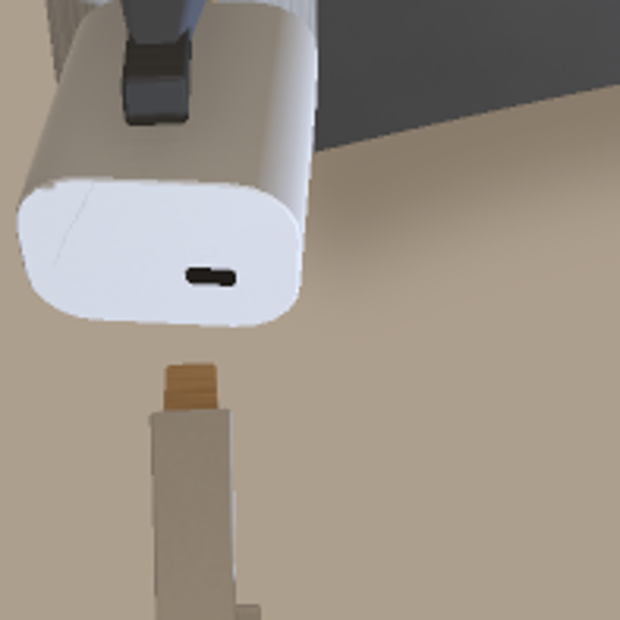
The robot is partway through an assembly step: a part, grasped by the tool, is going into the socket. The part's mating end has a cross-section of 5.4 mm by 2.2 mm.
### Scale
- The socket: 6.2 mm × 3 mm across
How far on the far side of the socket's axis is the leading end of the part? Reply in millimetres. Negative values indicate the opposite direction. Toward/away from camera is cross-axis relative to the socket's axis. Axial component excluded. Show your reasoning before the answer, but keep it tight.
Tip at x=191, y=371, socket at x=210, y=276
Gap along the axis ≈ 19.9 mm
Pushed straight in, it lands at x=212, y=235
Its miss has a component of 41.1 px towards the camera
Scale that way ≈ 5.91 px/mm
Offset = 41.1 / 5.91 = 7.0 mm
So: -7.0

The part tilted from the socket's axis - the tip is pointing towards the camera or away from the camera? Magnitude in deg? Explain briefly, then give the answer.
Tip at x=191, y=371
20 mm back along its center line: x=193, y=520
If it were straight, that would be at x=167, y=537
The difference has a component of 17.3 px towards the camera
At about 5.43 px/mm, that's 17.3 / 5.43 = 3.2 mm
Its tail end leans asin(3.2 / 20) = 9° that way, so its tip points away from the camera
So: Away, 9°

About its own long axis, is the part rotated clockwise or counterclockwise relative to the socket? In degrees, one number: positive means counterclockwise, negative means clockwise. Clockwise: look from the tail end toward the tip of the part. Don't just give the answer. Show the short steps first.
Across its tip, its midline runs from x=164, y=372 to x=217, y=370
Matched to the socket, that would run from x=164, y=372 to x=217, y=370
So it's rolled about 0°
So: 0

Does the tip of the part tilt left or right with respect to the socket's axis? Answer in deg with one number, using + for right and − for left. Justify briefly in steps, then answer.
Tip at x=191, y=371
20 mm back along its center line: x=193, y=520
If it were straight, that would be at x=167, y=537
The difference has a component of 23.7 px right
At about 10.74 px/mm, that's 23.7 / 10.74 = 2.2 mm
Its tail end leans asin(2.2 / 20) = 6° that way, so its tip points left
So: -6

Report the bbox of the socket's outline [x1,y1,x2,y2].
[184, 267, 236, 286]

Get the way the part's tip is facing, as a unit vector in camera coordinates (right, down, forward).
[-0.11, -0.71, 0.69]

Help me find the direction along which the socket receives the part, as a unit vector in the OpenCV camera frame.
[0.03, -0.80, 0.60]
